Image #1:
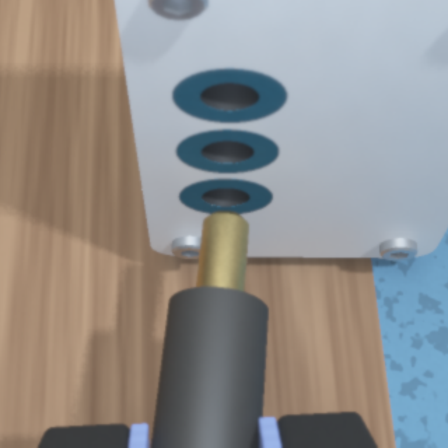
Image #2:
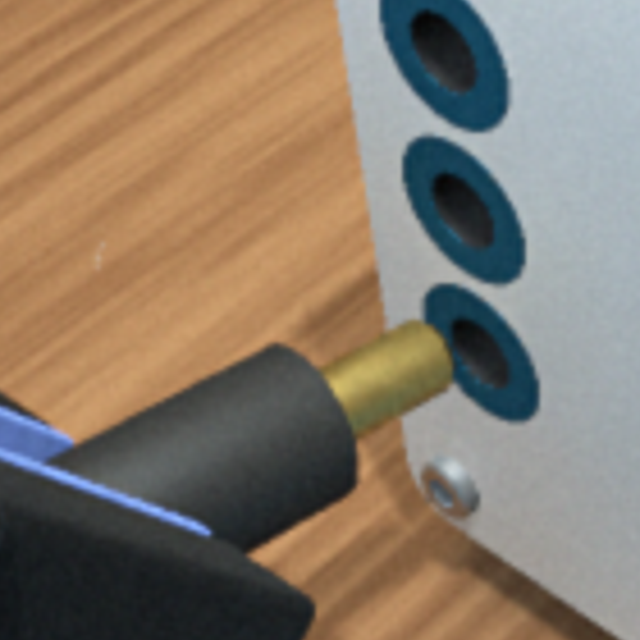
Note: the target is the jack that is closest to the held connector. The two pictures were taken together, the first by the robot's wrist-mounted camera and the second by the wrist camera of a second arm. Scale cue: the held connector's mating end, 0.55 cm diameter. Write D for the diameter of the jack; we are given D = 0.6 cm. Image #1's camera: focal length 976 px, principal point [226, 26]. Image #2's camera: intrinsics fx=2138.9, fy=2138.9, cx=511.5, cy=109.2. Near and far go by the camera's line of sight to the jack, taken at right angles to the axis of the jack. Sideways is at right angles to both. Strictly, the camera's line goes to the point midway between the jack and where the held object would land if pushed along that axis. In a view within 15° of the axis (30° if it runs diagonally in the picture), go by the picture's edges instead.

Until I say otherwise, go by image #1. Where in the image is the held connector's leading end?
[226, 218]
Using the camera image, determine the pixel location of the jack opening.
[225, 197]
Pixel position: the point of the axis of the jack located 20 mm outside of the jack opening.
[225, 365]
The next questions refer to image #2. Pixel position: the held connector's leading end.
[436, 350]
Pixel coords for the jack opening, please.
[480, 353]
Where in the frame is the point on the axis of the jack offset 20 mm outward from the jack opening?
[266, 519]
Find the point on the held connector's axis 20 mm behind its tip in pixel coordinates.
[192, 483]
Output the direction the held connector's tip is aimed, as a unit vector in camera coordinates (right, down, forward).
[0.75, -0.36, 0.56]
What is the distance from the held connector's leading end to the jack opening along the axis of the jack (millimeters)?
4.0 mm
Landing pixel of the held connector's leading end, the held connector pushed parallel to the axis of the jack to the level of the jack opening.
[476, 319]
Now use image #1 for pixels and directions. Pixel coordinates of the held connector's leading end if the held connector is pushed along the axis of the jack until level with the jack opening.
[226, 186]
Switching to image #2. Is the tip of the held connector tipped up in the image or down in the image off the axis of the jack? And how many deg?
down, 7.5 degrees
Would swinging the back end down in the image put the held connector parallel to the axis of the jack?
yes
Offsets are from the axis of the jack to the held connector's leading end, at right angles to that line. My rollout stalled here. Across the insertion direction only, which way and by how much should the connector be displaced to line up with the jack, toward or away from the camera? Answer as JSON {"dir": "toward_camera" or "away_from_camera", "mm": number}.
{"dir": "away_from_camera", "mm": 2.5}
